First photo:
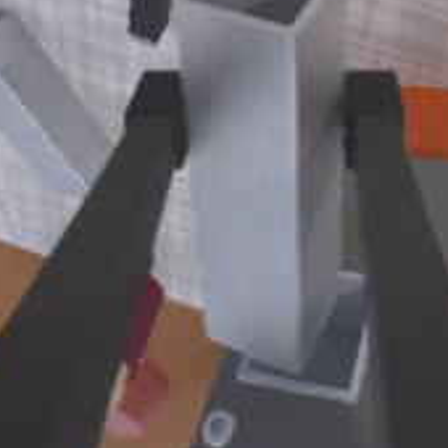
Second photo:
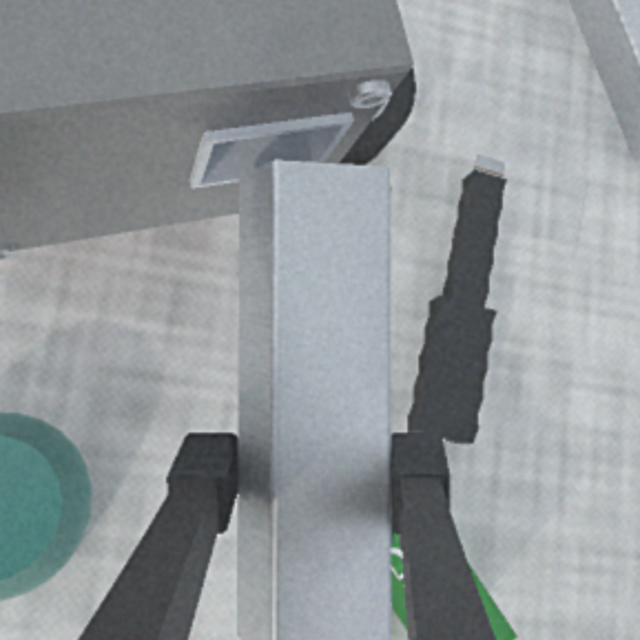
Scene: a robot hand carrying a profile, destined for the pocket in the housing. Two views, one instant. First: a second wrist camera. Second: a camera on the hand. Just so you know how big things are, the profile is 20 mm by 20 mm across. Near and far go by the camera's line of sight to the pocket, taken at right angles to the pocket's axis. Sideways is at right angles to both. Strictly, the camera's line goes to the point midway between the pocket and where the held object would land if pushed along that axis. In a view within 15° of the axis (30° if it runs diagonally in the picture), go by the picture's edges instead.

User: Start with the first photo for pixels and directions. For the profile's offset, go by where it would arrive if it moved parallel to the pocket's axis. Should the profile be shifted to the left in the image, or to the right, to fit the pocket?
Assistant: It should be shifted to the right.

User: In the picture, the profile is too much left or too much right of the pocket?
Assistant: Too much left

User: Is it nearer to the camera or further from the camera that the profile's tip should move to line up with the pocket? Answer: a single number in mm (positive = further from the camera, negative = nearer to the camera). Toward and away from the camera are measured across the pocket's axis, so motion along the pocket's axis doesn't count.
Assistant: -4.4

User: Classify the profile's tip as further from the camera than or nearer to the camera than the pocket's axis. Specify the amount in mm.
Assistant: 4.4 mm further

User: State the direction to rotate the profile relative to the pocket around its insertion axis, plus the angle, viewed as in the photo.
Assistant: counterclockwise, 6°

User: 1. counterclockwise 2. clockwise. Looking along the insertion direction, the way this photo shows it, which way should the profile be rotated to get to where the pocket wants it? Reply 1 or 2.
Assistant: 1

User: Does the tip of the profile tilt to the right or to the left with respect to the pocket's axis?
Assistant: left

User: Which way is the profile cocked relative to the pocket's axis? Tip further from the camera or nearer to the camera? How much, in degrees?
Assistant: 0 deg

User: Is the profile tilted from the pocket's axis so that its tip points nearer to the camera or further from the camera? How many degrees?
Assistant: 0 deg

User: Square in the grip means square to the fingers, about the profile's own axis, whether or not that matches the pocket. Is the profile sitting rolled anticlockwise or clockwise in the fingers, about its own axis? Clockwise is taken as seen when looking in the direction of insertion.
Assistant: clockwise

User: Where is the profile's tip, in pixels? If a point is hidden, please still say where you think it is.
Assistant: [274, 310]

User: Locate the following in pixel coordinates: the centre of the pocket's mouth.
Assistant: [311, 325]

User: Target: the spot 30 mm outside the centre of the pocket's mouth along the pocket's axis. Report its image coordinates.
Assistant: [269, 238]

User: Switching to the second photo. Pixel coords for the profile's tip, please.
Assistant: [312, 172]

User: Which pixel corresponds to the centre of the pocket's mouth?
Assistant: [268, 156]

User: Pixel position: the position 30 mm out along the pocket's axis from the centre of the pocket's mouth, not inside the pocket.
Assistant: [310, 334]

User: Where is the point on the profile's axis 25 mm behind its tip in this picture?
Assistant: [312, 323]

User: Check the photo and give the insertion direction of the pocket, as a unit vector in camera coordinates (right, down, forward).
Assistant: [-0.24, -0.96, 0.16]

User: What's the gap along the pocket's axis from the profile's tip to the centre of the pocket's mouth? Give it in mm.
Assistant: 3.8 mm

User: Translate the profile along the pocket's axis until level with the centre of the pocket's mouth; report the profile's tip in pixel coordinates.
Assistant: [307, 150]

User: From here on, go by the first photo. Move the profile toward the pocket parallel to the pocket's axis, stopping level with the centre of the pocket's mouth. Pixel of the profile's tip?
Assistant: [279, 320]
